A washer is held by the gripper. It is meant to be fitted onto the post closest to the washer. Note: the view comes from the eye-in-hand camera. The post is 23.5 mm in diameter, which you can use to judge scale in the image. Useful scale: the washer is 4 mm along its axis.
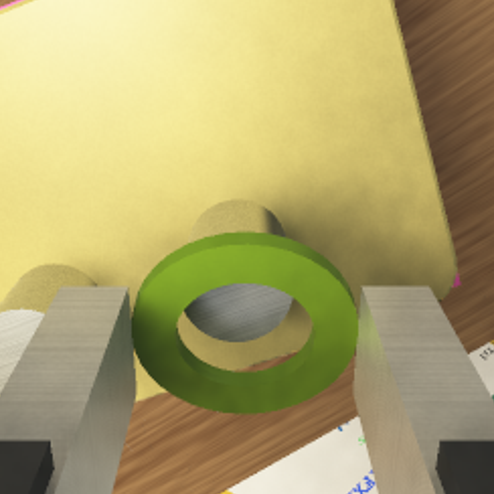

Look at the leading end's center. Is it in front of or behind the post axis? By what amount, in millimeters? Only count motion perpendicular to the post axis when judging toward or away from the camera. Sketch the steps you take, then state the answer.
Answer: Leading end at (244, 323), post at (235, 290)
Gap along the axis ≈ 13.9 mm
Pushed straight on, it lands at (245, 295)
Its miss has a component of 4.0 px away from the viewer
Scale that way ≈ 4.51 px/mm
Offset = 4.0 / 4.51 = 0.9 mm
Answer: 0.9 mm behind

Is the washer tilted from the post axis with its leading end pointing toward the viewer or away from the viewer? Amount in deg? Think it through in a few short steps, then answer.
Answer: Leading end at (244, 323)
10 mm back along its center line: (245, 360)
If it were straight, that would be at (244, 347)
The difference has a component of 14.0 px away from the viewer
At about 5.05 px/mm, that's 14.0 / 5.05 = 2.8 mm
Its tail end leans asin(2.8 / 10) = 16° that way, so its leading end points toward the viewer
Answer: 16° toward
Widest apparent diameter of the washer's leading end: 222 px
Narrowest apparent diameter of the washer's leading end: 167 px
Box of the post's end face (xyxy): [178, 236, 293, 342]
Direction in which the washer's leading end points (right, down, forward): [0.00, -0.66, 0.75]
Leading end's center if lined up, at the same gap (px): (234, 319)
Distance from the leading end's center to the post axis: 2.1 mm
